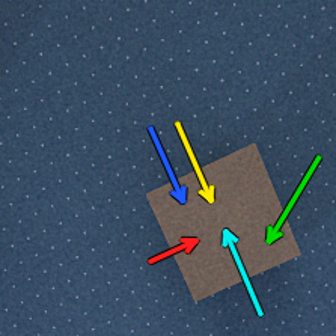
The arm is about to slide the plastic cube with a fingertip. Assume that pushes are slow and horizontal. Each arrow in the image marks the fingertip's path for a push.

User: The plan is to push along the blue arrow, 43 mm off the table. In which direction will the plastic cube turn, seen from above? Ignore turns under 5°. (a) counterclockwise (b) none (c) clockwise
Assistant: a
